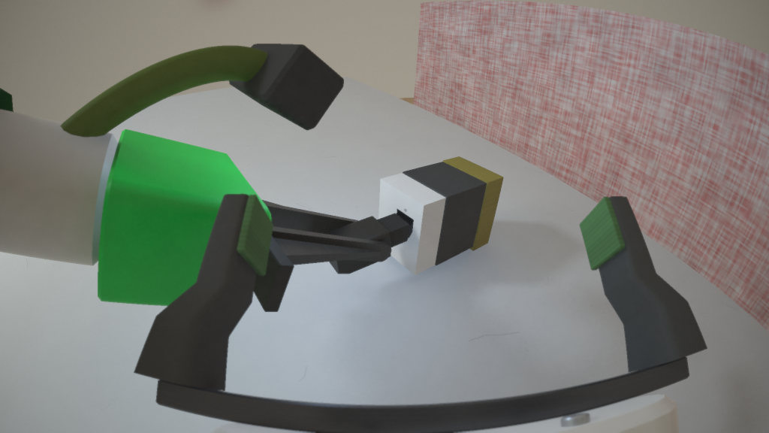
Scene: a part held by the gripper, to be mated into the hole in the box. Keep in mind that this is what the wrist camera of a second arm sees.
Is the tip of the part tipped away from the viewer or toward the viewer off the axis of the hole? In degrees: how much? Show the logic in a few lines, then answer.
If it were straight, the part would be seen about 56° from end-on
It's seen about 63° from end-on
Its rear end leans 63 - 56 = 7° away from the viewer, so its tip points toward the viewer
Final answer: 7° toward
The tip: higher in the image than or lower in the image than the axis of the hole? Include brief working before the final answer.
Tip at (402, 227), hole at (404, 224)
Gap along the axis ≈ 1.2 mm
Pushed straight in, it lands at (403, 227)
Its miss has a component of 2.7 px toward the bottom of the picture
Scale that way ≈ 1.61 px/mm
Offset = 2.7 / 1.61 = 1.7 mm
Final answer: lower
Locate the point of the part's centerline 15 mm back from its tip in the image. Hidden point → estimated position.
(381, 235)
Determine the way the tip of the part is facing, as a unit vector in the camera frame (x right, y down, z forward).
[0.85, -0.31, 0.42]
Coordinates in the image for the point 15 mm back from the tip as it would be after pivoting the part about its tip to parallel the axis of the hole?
(383, 235)
